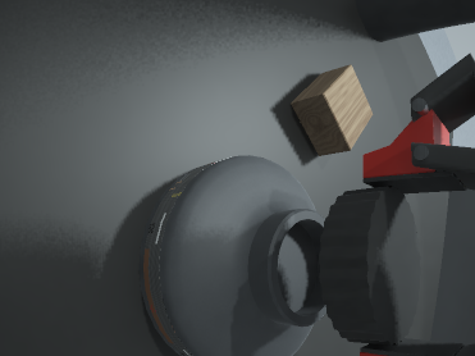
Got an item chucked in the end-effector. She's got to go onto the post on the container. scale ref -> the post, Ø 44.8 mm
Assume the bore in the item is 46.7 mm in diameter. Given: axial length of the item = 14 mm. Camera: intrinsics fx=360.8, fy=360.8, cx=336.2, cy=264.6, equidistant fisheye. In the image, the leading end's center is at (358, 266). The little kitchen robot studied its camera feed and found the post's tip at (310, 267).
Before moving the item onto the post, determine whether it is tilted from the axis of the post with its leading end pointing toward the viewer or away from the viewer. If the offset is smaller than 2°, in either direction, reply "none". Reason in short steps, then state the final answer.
If it were straight, the item would be seen about 61° from end-on
It's seen about 65° from end-on
Its back end leans 65 - 61 = 4° away from the viewer, so its leading end points toward the viewer
=> Toward

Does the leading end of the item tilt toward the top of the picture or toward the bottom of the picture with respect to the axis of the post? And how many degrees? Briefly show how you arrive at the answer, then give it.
Leading end at (358, 266)
10 mm back along its center line: (386, 265)
If it were straight, that would be at (385, 266)
The difference has a component of 1.1 px toward the top of the picture
At about 3.08 px/mm, that's 1.1 / 3.08 = 0.4 mm
Its back end leans asin(0.4 / 10) = 2° that way, so its leading end points toward the bottom of the picture
=> 2° down

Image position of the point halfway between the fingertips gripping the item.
(376, 265)

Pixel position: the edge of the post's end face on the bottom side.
(309, 324)

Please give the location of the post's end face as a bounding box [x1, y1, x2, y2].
[271, 210, 340, 324]

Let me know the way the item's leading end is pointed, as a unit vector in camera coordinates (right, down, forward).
[-0.87, 0.02, 0.48]

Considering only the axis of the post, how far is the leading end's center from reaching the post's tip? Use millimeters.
22.3 mm

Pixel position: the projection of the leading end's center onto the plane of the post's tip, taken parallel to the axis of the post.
(305, 265)
